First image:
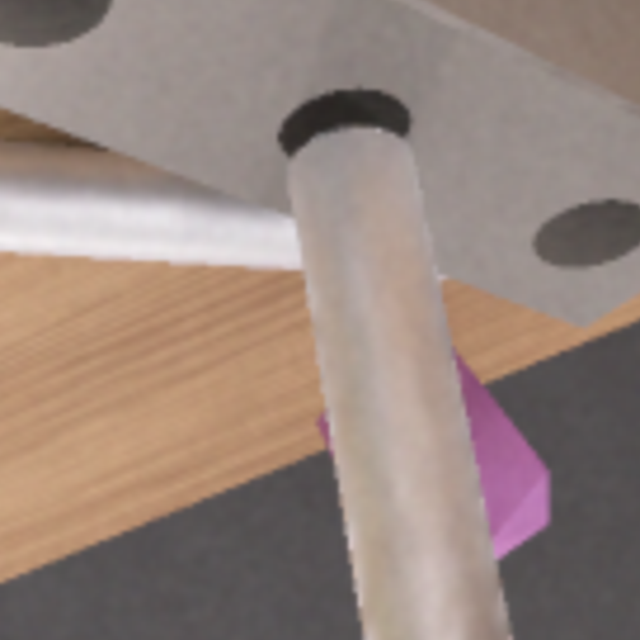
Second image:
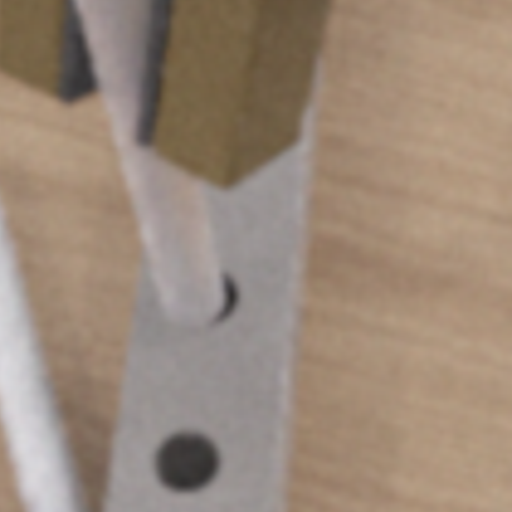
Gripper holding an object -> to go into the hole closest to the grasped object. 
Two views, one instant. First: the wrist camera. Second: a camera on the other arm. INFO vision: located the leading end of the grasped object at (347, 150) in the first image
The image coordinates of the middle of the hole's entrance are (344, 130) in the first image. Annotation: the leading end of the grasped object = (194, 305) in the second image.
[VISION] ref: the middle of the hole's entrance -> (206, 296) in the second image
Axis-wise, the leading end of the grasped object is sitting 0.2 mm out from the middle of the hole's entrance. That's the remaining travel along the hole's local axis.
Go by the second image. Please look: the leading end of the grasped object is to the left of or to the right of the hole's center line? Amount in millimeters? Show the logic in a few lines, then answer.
Leading end at (194, 305), hole at (206, 296)
Gap along the axis ≈ 0.2 mm
Pushed straight in, it lands at (194, 305)
Its miss has a component of 13.6 px to the left
Scale that way ≈ 6.92 px/mm
Offset = 13.6 / 6.92 = 2.0 mm
Final answer: 2.0 mm left
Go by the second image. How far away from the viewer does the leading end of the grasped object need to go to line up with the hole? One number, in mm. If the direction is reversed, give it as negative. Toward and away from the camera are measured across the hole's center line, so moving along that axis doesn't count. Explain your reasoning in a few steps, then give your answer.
The second image: leading end at (194, 305), hole at (206, 296)
The first image: leading end at (347, 150), hole at (344, 130)
Let g be the gap along the axis, d the offset away from the second image's camera, and s the offset to the right in the second image
s ≈ -2.0 mm
In the second image it looks -0.9 mm out along the axis: 0.51 g + 0.86 d + 0.01 s = -0.9
In the first image it looks 1.4 mm out along the axis: 0.82 g - 0.3 d - 0.49 s = 1.4
Solving: g = 0.1 mm, d = -1.1 mm
Final answer: 1.1
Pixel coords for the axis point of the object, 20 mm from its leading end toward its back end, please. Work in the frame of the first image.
(394, 403)
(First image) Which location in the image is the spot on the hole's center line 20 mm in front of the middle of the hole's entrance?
(392, 384)
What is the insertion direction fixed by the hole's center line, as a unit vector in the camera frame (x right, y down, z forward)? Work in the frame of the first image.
[-0.14, -0.83, 0.54]
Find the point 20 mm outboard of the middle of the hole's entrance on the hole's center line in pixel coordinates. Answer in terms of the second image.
(189, 219)
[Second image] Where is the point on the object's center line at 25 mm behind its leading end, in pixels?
(171, 207)
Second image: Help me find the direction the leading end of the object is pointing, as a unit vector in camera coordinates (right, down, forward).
[0.06, 0.45, 0.89]
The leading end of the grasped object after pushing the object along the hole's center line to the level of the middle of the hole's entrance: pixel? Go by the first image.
(346, 148)
